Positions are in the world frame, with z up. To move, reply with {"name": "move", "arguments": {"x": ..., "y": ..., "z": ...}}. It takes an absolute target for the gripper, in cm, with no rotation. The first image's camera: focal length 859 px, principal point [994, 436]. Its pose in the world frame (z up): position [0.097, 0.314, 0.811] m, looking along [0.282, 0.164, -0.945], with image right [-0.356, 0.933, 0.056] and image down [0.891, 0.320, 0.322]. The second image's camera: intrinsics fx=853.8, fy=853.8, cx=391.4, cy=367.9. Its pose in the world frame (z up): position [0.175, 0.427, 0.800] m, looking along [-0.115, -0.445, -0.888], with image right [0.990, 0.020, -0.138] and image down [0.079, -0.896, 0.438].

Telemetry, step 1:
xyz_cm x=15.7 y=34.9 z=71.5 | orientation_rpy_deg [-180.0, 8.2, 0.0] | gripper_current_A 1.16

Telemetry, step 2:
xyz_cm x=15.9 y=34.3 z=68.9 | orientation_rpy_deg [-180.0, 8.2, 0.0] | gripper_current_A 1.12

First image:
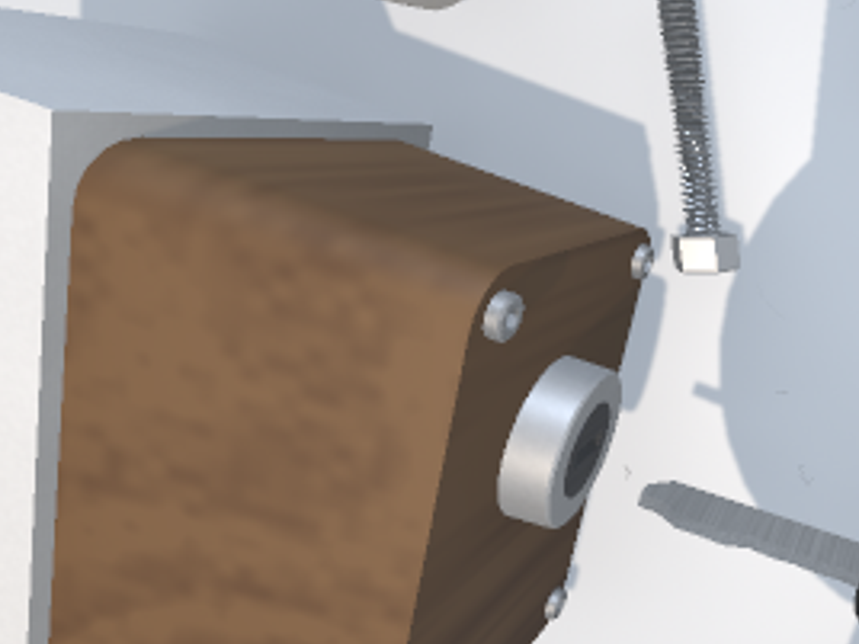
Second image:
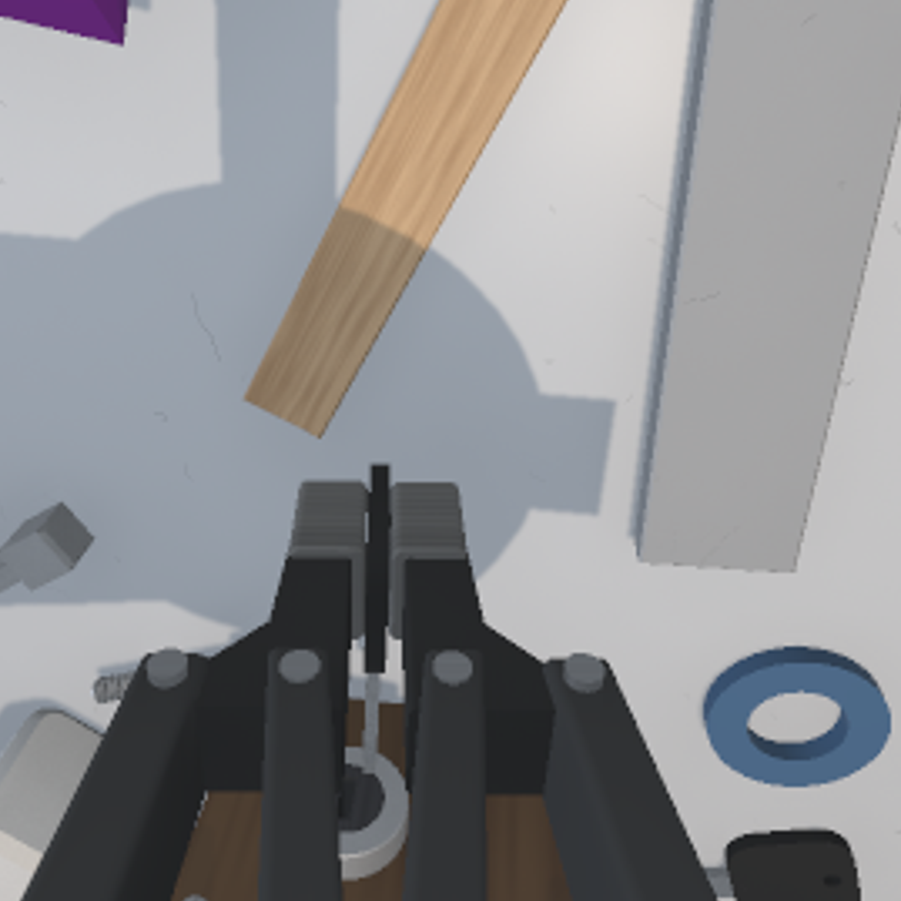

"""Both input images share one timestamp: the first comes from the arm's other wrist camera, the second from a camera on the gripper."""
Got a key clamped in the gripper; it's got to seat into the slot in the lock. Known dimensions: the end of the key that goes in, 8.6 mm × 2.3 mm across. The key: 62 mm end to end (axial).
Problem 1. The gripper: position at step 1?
x=15.7 y=34.9 z=71.5
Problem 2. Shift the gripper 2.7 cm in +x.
{"name": "move", "arguments": {"x": 18.6, "y": 34.3, "z": 68.9}}
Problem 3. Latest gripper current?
1.12 A
